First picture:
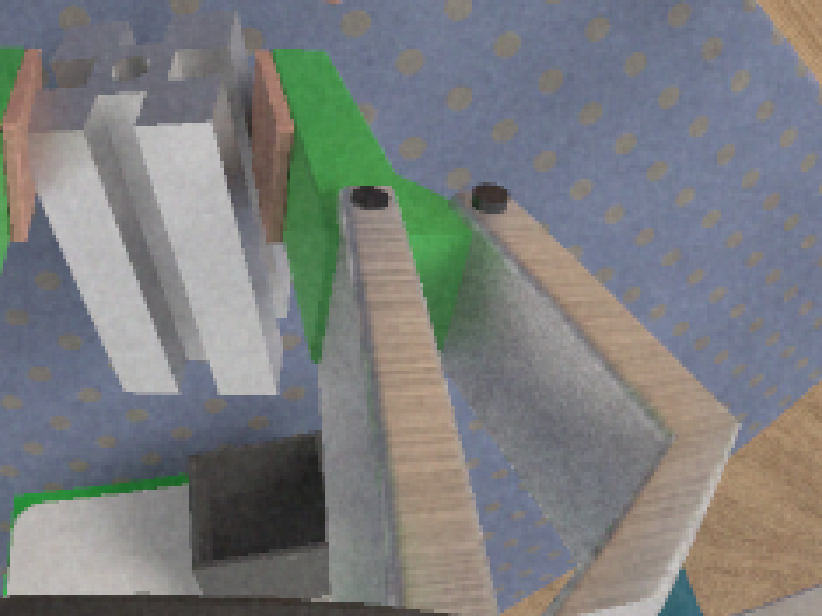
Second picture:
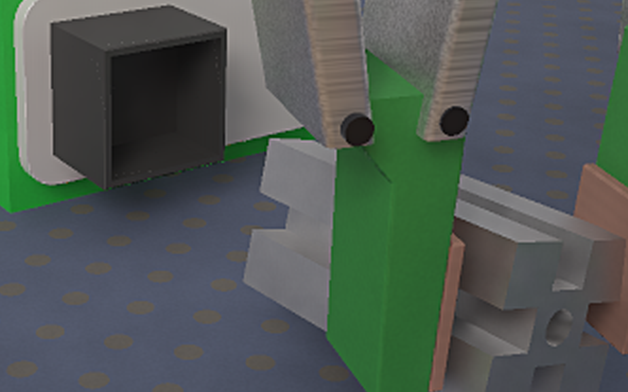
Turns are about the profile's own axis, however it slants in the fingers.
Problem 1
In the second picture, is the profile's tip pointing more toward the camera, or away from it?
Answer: Away

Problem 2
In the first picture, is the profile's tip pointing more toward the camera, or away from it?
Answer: Away

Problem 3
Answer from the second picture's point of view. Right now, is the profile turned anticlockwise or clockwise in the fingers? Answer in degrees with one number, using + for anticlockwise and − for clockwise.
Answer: -12
